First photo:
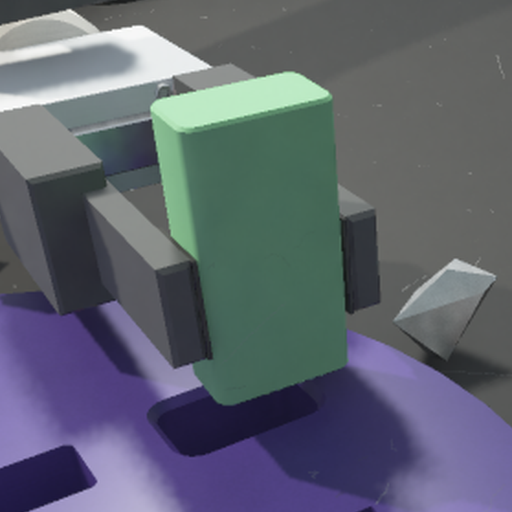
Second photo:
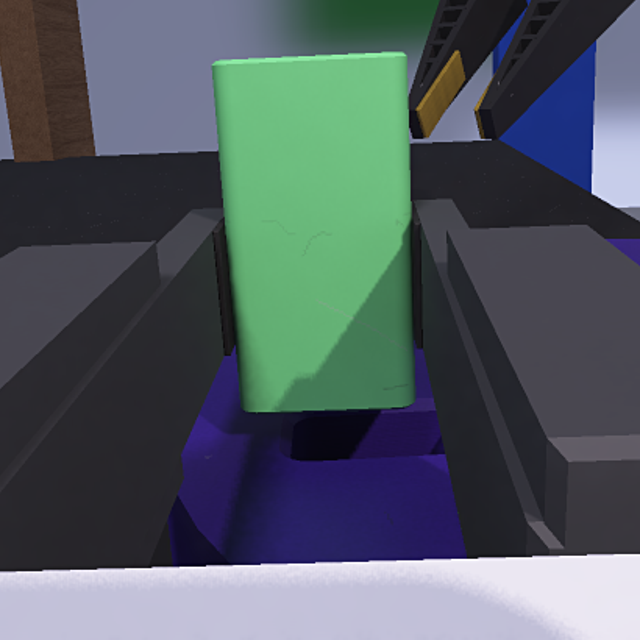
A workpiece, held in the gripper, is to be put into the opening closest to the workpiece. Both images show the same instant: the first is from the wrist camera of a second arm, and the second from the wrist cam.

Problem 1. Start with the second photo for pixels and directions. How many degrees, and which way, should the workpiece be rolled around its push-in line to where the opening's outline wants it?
2° counterclockwise.
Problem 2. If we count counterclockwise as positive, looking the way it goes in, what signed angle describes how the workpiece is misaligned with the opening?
-2°
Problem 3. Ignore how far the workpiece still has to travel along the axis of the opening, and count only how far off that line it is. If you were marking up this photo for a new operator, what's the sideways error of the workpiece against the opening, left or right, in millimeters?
Left, 9.2 mm
